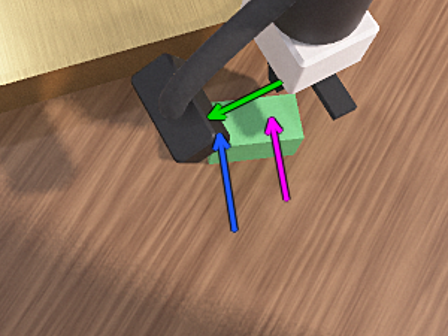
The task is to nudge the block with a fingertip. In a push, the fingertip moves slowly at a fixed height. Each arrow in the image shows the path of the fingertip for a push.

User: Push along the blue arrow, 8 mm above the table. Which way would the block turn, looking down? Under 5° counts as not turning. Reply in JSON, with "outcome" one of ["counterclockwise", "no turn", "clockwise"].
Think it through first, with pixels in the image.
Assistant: The push goes from (234, 229) to (219, 135).
In the image, it goes mostly up.
The center of mass is at (251, 129). Projected to the push's height, it's at (249, 133).
The push's line passes left of the center of mass.
Pushing up, left of the center of mass, turns it clockwise.
Answer: {"outcome": "clockwise"}
